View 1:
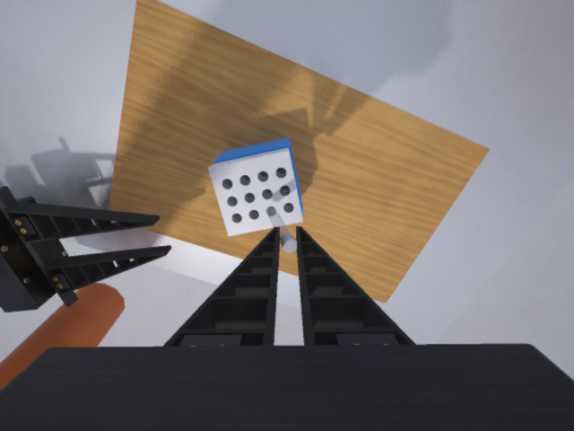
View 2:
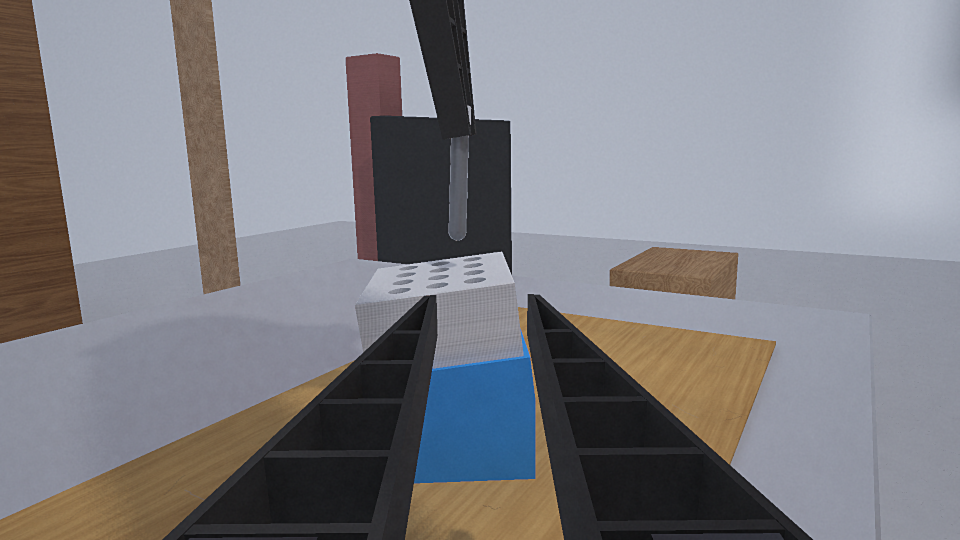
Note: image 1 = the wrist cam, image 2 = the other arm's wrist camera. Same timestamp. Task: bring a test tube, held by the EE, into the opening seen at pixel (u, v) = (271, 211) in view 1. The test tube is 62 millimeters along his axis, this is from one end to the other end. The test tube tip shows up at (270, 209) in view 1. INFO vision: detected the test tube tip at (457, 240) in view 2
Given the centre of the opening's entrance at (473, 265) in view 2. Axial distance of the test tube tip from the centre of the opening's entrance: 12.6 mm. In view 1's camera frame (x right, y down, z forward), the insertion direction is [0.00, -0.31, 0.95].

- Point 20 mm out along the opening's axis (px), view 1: (269, 218)
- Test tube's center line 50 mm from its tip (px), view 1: (285, 237)
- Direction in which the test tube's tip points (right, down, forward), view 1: [-0.26, -0.40, 0.88]
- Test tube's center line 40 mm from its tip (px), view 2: (459, 154)
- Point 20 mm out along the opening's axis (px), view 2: (467, 223)
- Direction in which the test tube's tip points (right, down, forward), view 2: [-0.02, 1.00, -0.03]
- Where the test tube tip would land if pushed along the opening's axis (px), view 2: (461, 266)
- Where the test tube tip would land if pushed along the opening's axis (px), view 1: (271, 205)
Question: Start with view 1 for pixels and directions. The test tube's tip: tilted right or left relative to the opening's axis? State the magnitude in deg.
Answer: Left, 16°
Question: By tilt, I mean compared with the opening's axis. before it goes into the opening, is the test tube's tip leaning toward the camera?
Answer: yes
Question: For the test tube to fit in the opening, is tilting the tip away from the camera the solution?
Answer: Yes
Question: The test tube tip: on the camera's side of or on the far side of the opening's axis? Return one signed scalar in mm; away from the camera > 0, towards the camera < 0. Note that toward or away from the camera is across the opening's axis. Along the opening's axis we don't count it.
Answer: -5.6
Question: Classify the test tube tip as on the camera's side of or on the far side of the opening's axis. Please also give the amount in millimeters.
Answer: Camera's side, 5.6 mm
